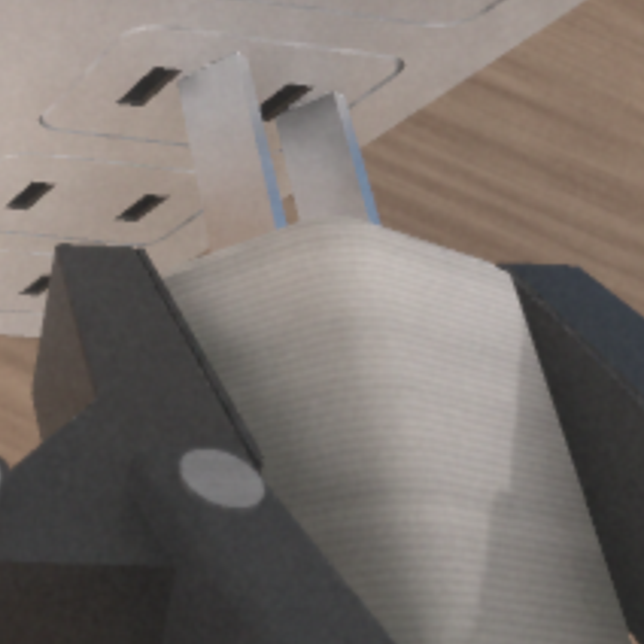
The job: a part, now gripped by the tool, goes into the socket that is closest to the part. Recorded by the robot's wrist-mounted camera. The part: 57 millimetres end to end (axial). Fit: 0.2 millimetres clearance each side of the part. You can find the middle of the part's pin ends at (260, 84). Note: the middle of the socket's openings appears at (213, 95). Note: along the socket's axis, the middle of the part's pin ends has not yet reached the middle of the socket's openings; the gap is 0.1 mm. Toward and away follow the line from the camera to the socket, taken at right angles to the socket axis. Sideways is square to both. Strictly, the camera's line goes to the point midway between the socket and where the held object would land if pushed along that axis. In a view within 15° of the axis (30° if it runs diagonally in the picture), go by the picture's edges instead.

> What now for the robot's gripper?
Turn the part 20° anticlockwise, as seen from its back end. Move the part 4 mm to the left and 1 mm away from the viewer. Then push it straight in.
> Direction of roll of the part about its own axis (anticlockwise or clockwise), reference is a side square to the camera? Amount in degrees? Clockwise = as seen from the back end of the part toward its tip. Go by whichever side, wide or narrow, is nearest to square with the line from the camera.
34° anticlockwise
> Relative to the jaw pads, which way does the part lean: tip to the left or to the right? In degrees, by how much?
0°
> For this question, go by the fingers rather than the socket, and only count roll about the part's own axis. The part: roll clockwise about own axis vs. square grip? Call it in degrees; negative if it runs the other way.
+28
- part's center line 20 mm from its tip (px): (315, 312)
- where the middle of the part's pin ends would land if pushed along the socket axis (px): (260, 83)
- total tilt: 0°
